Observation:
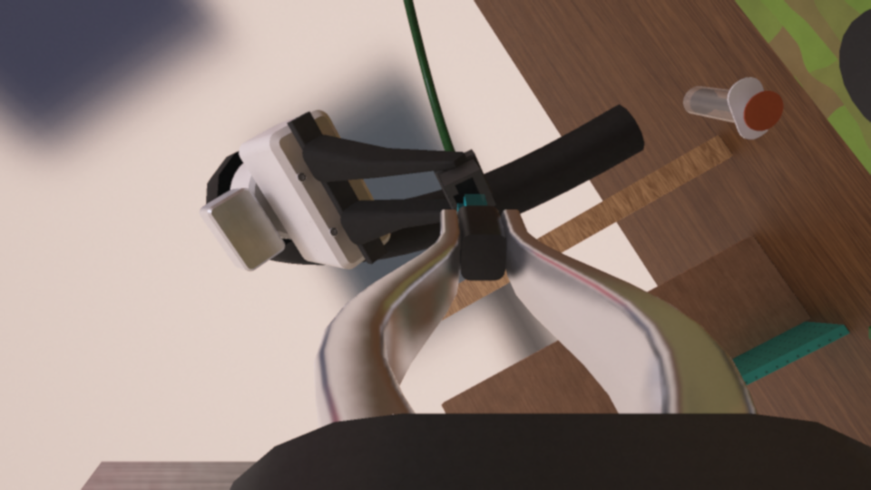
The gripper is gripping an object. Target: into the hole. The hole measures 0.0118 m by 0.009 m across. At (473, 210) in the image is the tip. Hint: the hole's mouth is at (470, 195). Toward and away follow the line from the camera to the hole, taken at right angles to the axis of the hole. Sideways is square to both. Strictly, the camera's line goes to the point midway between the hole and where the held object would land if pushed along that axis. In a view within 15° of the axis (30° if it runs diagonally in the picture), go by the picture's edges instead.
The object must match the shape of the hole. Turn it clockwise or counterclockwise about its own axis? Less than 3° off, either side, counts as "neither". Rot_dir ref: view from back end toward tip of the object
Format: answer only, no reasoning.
counterclockwise
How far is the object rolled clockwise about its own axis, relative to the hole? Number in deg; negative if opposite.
25
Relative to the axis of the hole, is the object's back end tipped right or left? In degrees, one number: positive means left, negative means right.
5
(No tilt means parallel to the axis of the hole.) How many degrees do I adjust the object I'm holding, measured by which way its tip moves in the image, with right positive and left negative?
-5°
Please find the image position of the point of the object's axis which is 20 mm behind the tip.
(478, 233)
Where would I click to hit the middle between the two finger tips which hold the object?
(478, 229)
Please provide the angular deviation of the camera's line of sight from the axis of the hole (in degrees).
19°
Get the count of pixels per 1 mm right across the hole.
2.8
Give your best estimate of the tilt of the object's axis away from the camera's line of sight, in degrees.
21°
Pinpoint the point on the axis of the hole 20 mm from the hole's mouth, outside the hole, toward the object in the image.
(479, 213)
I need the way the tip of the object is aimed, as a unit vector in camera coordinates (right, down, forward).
[0.00, -0.40, 0.92]
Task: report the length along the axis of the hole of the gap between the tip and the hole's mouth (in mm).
12.0 mm
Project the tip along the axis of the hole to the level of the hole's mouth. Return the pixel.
(468, 199)
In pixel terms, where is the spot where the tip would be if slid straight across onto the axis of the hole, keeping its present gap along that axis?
(475, 206)
